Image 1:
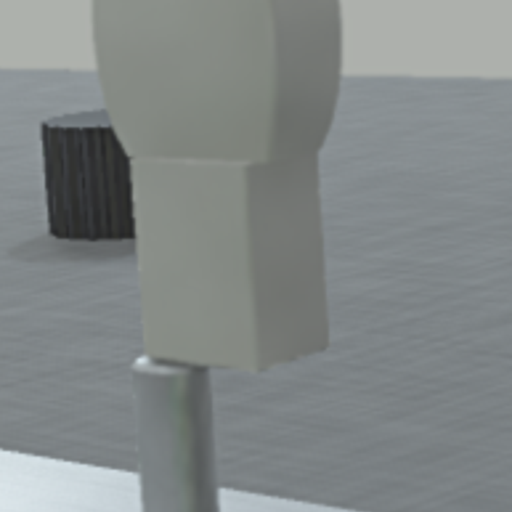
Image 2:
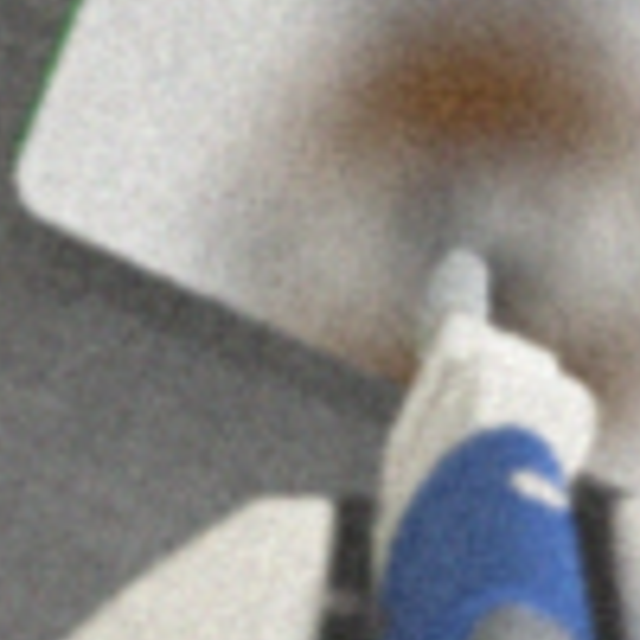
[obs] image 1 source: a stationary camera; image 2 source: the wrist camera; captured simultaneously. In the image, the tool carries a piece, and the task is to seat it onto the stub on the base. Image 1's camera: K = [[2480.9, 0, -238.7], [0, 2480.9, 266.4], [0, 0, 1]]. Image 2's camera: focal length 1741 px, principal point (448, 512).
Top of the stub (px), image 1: (169, 360)
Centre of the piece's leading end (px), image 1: (236, 354)
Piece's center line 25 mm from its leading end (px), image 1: (215, 48)
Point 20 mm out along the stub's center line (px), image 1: (151, 118)
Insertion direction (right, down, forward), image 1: [0.10, 0.98, 0.17]
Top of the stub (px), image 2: (452, 337)
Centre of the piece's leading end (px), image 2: (473, 400)
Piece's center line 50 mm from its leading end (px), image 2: (471, 626)
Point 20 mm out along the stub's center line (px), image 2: (448, 397)
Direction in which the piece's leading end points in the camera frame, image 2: [0.02, -0.30, 0.95]
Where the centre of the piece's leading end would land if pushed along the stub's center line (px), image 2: (473, 399)
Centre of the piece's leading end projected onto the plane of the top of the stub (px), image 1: (237, 355)
